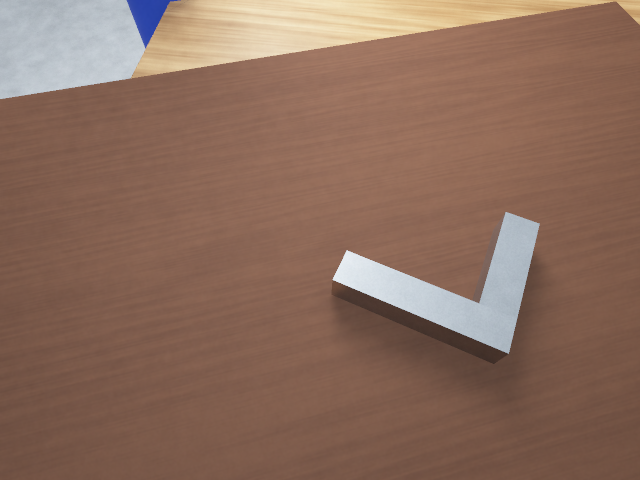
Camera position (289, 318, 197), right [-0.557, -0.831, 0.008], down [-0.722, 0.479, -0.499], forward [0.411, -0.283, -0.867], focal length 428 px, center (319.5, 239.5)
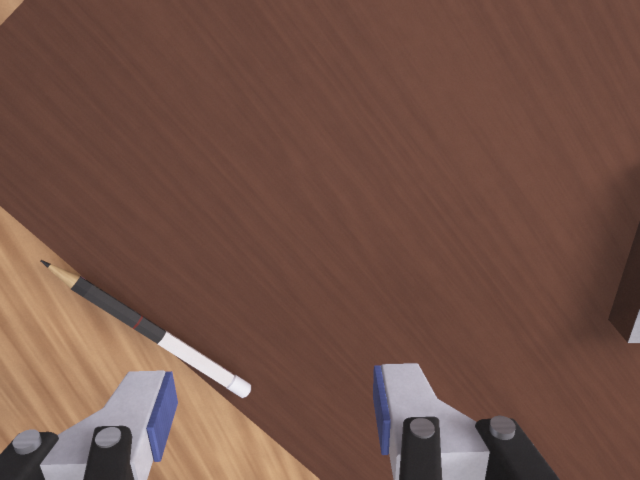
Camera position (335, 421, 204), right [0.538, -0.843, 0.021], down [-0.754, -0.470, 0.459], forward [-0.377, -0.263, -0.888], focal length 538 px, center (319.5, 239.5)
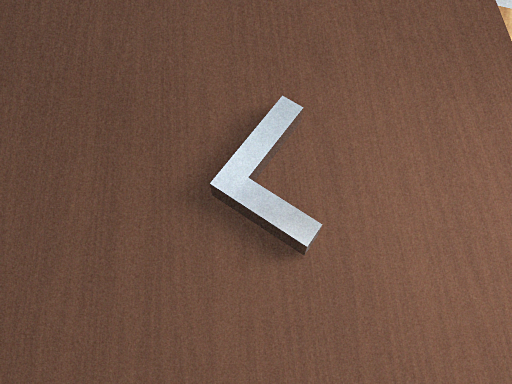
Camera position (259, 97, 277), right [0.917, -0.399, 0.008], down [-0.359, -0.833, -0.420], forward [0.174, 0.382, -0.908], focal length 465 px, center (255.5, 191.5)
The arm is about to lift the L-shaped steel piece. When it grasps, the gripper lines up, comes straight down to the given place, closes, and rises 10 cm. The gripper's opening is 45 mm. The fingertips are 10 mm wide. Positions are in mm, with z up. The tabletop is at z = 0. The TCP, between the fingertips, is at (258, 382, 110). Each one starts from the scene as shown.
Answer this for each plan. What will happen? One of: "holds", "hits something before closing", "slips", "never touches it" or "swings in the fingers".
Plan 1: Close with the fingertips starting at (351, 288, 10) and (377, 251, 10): never touches it
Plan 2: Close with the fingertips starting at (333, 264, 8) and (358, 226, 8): holds
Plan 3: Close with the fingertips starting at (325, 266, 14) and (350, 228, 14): holds
